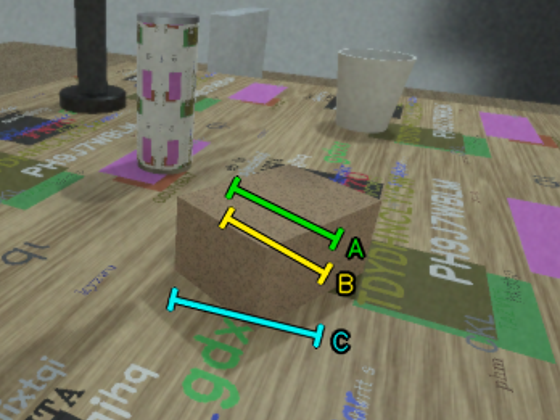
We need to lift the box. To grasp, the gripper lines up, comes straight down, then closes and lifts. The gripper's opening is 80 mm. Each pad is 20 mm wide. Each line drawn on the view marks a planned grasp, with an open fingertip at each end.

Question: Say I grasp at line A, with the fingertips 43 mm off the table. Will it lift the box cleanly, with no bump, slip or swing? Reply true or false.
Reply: true
